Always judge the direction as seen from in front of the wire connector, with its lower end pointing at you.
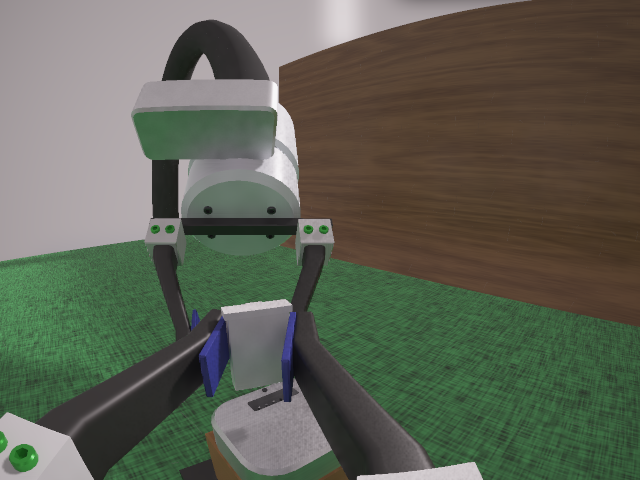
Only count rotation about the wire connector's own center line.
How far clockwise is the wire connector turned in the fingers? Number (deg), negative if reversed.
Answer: 24
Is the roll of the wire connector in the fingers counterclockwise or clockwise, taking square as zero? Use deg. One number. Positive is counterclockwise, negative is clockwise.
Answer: -24
